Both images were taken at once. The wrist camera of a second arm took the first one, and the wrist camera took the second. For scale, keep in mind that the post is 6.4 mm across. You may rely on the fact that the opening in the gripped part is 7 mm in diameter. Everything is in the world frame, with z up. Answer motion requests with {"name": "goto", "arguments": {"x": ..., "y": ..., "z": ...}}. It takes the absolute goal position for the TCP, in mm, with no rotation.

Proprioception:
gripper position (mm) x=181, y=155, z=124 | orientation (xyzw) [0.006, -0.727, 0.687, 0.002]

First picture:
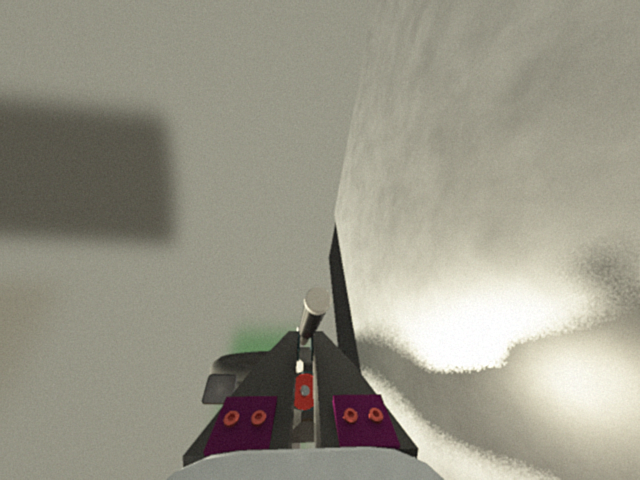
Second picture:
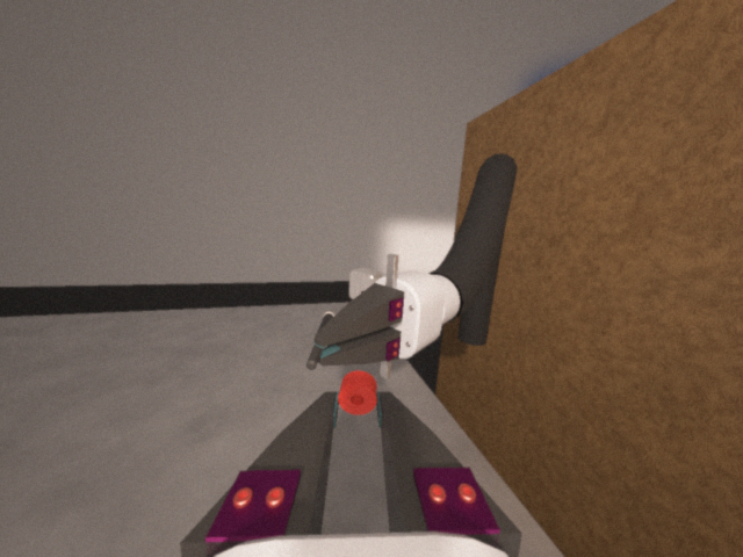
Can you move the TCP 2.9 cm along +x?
{"name": "goto", "arguments": {"x": 210, "y": 155, "z": 124}}
